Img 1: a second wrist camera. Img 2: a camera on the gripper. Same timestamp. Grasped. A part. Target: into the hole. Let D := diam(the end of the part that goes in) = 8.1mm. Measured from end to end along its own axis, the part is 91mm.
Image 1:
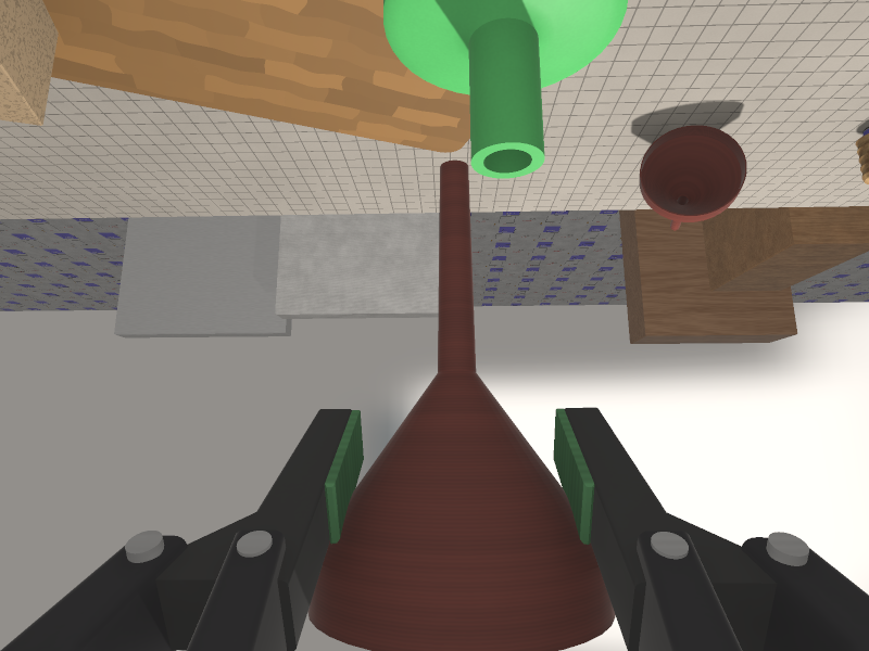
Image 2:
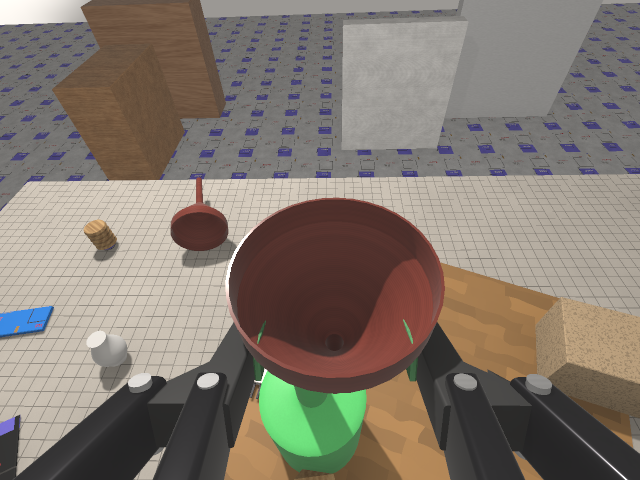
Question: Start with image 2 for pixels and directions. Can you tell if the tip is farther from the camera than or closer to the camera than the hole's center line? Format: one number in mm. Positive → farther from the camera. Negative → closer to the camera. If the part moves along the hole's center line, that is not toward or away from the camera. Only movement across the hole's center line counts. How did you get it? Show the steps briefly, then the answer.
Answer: Image 2: tip at (335,386), hole at (308,368)
Image 1: tip at (454,167), hole at (507,161)
Let g be the gap along the axis, d the offset away from image 2's camera, and s the offset to the right in image 2
s ≈ 12.0 mm
In image 2 it looks -10.2 mm out along the axis: 0.36 g + 0.93 d - 0.08 s = -10.2
In image 1 it looks 0.3 mm out along the axis: 0.88 g + 0.47 d = 0.3
Solving: g = 7.1 mm, d = -12.7 mm
So: -12.7

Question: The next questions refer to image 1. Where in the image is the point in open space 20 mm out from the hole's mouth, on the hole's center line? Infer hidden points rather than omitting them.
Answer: (510,237)

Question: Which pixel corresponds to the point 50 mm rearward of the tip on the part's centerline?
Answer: (457,387)

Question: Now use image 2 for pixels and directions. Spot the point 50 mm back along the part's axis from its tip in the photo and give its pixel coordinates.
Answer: (334,338)

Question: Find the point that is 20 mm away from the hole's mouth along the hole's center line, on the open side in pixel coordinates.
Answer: (305,351)

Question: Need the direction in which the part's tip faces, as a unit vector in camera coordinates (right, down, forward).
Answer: [0.04, 0.66, 0.75]

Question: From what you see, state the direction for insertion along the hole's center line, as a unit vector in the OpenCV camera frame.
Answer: [0.04, 0.66, 0.75]

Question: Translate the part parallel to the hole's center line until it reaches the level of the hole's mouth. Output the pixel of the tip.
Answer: (335,391)

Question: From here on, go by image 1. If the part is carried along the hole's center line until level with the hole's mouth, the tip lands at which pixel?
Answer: (453,138)

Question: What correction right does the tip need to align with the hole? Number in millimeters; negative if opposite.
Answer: 12.7
